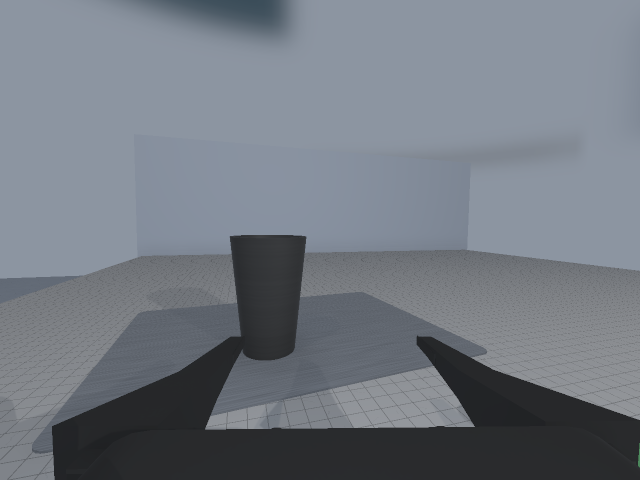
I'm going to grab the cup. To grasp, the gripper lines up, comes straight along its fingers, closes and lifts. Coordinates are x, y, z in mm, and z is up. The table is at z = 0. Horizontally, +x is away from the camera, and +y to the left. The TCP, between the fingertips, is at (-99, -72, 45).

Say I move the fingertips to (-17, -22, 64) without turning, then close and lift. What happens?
It's held firmly, and lifts cleanly.

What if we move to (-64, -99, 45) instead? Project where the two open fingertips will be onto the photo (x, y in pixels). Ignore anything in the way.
(304, 316) and (440, 317)
